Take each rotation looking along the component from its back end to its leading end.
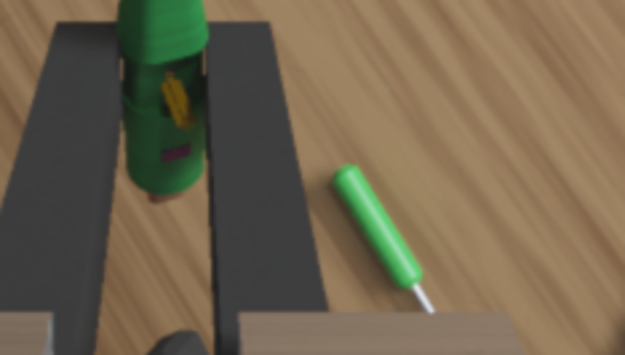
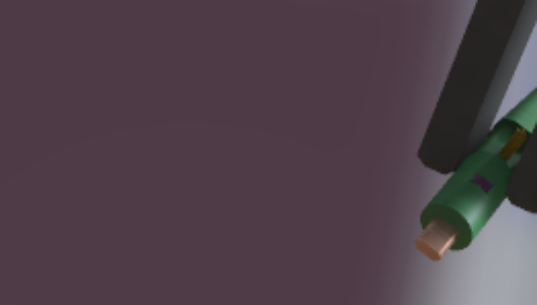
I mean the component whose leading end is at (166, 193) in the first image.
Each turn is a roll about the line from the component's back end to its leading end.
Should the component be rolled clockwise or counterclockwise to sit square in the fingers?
Clockwise
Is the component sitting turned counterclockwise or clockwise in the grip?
Counterclockwise
